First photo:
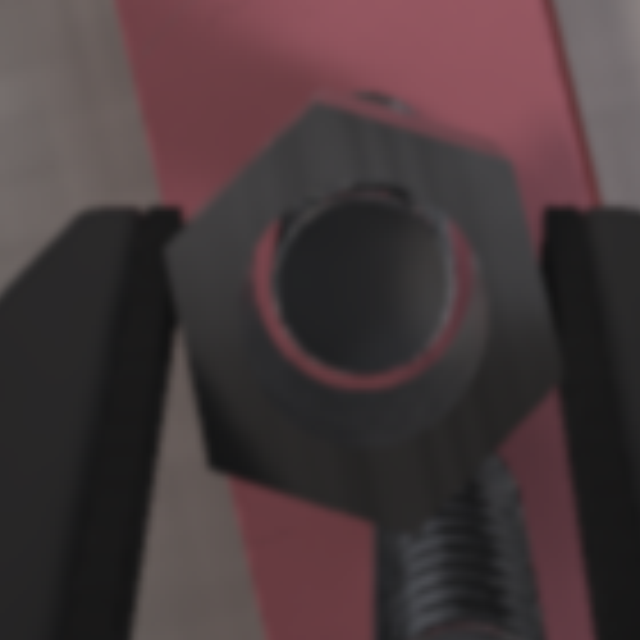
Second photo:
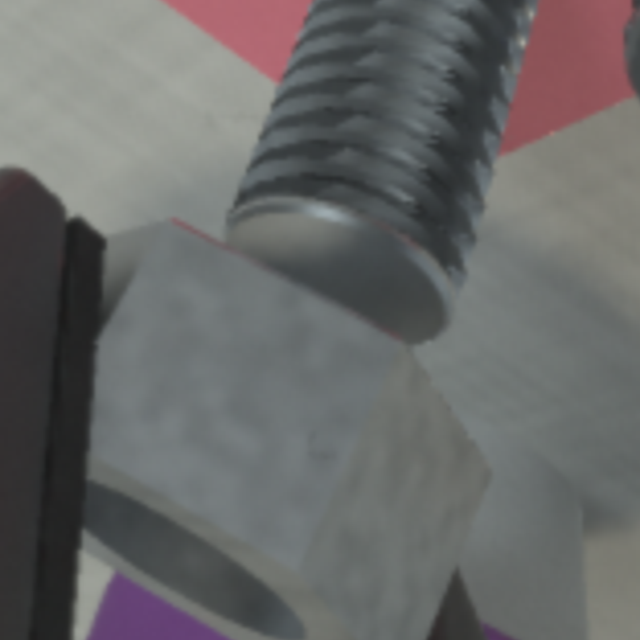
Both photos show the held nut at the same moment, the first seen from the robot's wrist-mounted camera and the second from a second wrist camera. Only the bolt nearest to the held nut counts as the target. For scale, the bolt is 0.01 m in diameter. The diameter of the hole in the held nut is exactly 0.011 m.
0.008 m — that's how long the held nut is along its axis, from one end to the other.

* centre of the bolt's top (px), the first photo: (362, 287)
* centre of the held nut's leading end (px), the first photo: (363, 271)
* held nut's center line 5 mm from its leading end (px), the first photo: (363, 294)
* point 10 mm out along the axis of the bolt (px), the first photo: (360, 381)
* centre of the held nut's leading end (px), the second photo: (275, 347)
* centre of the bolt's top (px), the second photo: (333, 283)
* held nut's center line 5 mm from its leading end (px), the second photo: (215, 467)
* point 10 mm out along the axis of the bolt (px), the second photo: (252, 529)
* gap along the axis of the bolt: 3 mm
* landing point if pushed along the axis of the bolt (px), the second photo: (296, 287)
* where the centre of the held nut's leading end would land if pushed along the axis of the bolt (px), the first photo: (364, 250)

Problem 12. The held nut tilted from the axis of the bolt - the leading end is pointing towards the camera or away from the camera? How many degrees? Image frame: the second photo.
towards, 8 degrees

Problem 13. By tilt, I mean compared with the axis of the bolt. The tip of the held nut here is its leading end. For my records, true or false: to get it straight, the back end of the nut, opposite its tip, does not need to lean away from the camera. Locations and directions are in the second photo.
True

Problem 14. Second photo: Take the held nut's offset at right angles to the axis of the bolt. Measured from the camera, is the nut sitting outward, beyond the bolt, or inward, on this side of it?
Outward

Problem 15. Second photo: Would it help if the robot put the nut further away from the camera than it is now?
No

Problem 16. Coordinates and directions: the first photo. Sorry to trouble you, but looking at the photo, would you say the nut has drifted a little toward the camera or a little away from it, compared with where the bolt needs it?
toward

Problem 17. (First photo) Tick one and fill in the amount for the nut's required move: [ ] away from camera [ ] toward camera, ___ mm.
Away from camera, 2 mm
